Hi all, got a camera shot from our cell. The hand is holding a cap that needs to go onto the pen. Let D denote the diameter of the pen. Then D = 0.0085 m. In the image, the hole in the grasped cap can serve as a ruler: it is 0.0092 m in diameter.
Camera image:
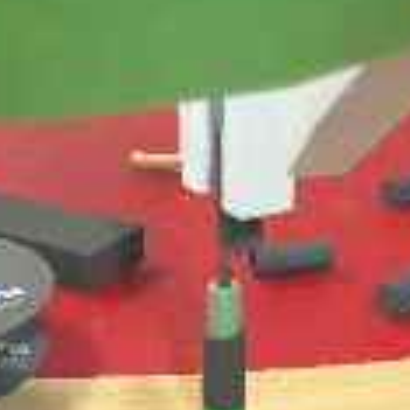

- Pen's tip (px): (224, 256)
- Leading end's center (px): (240, 244)
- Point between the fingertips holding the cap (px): (235, 195)
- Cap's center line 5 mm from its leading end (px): (239, 226)
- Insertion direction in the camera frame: [0.04, 0.98, 0.20]
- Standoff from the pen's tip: 2.2 mm
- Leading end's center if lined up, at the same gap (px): (224, 248)
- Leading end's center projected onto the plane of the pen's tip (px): (240, 253)
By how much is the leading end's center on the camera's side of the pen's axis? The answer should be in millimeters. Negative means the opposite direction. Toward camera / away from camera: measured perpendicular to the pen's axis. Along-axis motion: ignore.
-2.2
